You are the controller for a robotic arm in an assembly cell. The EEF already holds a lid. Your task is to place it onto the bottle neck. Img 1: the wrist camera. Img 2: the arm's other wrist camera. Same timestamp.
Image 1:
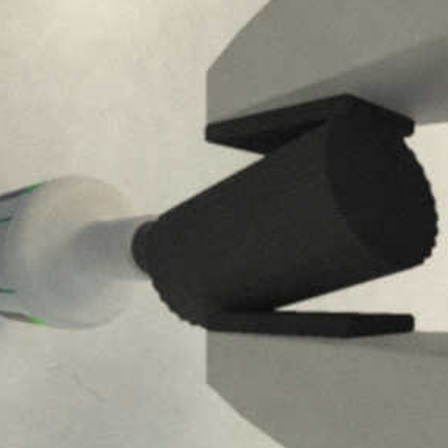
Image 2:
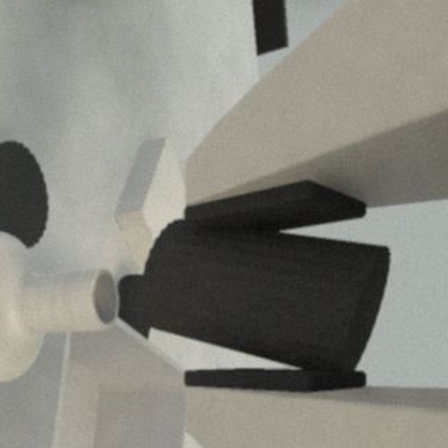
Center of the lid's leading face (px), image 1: (195, 266)
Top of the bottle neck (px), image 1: (154, 247)
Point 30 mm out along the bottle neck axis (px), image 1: (306, 237)
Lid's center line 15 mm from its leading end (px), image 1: (278, 232)
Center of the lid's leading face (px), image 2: (168, 275)
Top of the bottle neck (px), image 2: (106, 299)
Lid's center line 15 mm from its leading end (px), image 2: (259, 293)
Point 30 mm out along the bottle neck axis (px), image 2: (292, 284)
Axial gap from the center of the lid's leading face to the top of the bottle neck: 11 mm
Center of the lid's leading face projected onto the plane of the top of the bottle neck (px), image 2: (108, 281)
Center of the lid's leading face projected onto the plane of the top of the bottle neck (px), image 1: (149, 267)

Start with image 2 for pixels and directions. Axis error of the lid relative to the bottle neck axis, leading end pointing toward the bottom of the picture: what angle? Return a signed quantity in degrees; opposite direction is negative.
-15.9

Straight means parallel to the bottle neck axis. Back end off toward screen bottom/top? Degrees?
Toward screen bottom, 15.9°

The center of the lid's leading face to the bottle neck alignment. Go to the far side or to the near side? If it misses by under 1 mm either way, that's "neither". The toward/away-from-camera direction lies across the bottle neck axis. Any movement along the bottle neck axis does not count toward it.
Near side

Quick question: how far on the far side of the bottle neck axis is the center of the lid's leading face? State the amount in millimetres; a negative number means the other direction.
1

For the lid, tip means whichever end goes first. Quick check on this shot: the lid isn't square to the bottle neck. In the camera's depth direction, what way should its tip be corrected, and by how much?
Toward the camera, 6.1°

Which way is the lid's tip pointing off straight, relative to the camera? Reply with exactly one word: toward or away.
away

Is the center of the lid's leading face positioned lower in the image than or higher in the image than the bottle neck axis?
Higher

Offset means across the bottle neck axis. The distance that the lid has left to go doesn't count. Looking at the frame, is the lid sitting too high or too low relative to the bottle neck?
Too high
